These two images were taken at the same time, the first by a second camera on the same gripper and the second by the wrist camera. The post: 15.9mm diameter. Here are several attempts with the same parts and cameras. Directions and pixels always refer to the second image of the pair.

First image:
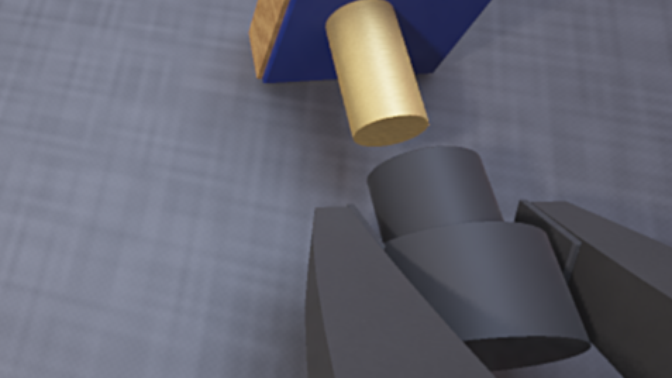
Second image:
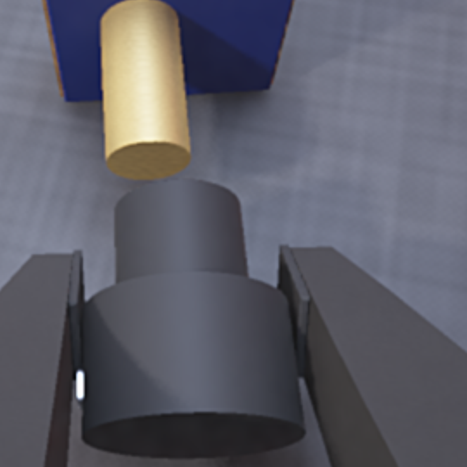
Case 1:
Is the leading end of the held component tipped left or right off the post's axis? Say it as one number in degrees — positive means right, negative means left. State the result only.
1
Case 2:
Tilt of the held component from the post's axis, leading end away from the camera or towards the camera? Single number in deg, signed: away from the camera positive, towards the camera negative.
4
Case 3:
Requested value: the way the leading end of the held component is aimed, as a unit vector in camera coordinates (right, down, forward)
[0.01, -0.87, 0.50]

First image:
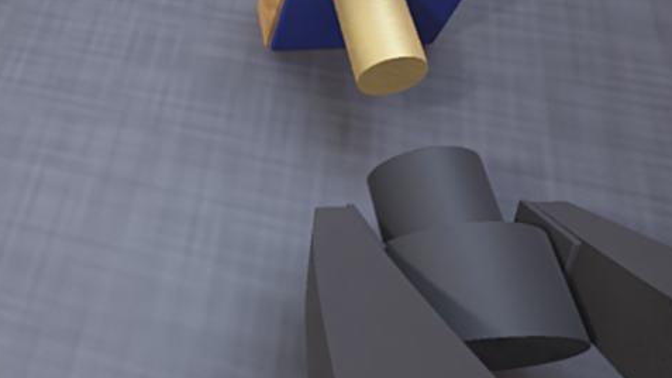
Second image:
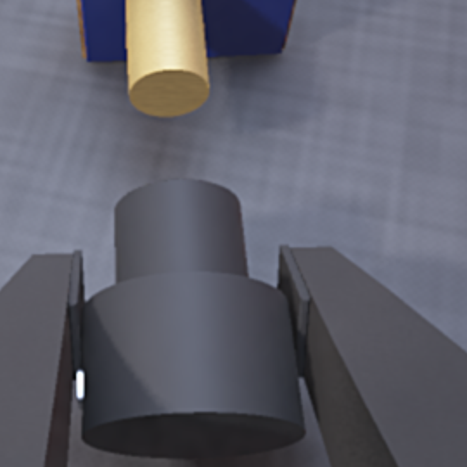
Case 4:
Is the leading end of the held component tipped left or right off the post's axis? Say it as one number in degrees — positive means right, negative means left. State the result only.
0
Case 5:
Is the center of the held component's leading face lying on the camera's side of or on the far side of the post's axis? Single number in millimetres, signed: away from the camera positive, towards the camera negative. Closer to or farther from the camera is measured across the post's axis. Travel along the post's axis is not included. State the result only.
0
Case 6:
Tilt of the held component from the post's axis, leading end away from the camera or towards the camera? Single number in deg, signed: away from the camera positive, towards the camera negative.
0
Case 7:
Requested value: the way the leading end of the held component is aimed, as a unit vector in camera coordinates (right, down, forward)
[0.01, -0.87, 0.50]

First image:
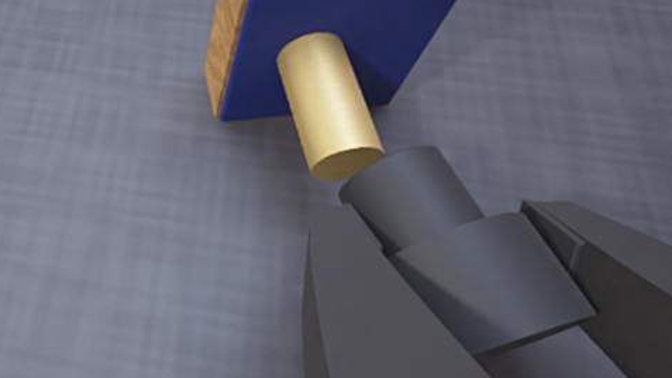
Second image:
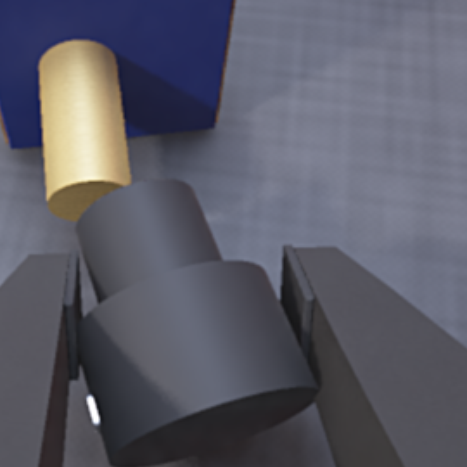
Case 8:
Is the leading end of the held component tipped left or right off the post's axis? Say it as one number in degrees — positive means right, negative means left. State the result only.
-11
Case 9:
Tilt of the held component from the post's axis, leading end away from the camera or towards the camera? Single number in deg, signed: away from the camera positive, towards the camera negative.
0
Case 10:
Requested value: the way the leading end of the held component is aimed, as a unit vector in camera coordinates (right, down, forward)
[-0.27, -0.82, 0.50]

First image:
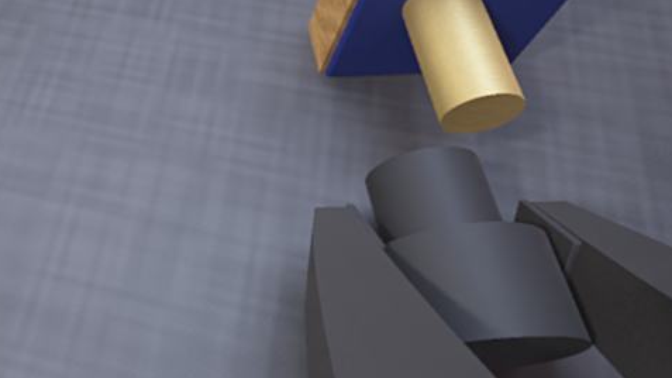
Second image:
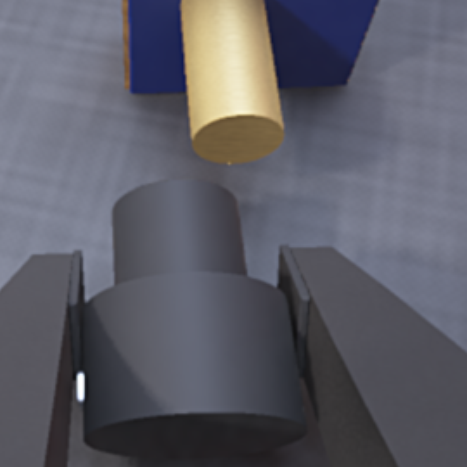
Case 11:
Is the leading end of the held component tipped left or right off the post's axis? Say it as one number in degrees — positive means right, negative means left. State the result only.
-1
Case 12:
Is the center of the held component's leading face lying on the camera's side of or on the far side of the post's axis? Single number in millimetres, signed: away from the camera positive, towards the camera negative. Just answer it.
9
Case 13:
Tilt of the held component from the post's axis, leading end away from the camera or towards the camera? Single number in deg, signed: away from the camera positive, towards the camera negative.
0
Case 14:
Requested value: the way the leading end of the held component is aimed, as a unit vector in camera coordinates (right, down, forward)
[-0.01, -0.87, 0.50]
